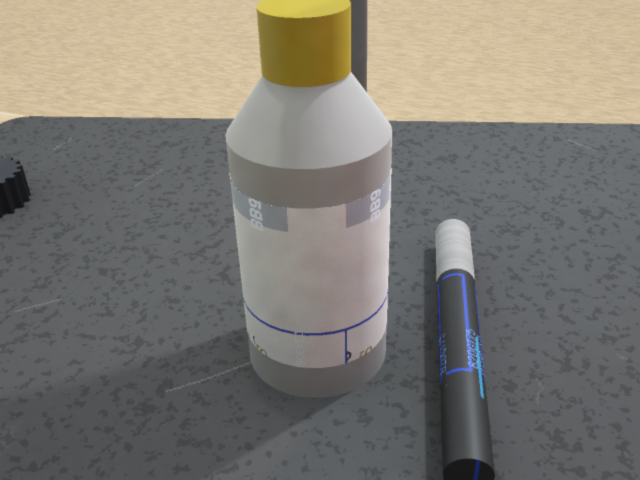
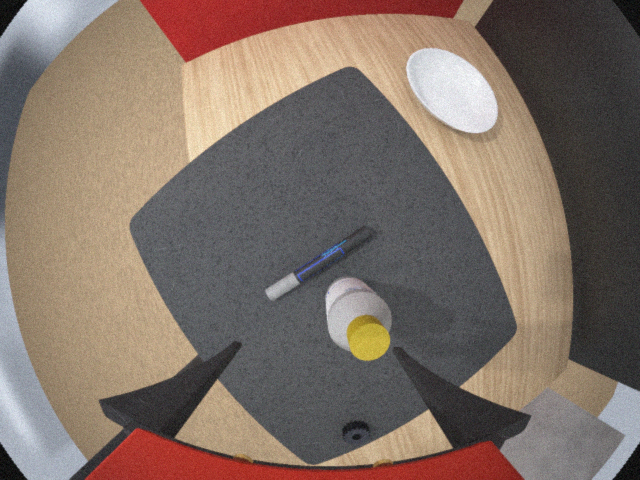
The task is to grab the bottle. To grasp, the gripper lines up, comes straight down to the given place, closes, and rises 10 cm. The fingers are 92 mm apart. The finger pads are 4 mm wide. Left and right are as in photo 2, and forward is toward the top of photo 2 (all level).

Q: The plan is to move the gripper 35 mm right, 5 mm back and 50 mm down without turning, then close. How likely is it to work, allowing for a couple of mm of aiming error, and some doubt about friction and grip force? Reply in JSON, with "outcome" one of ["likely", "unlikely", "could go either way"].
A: {"outcome": "likely"}
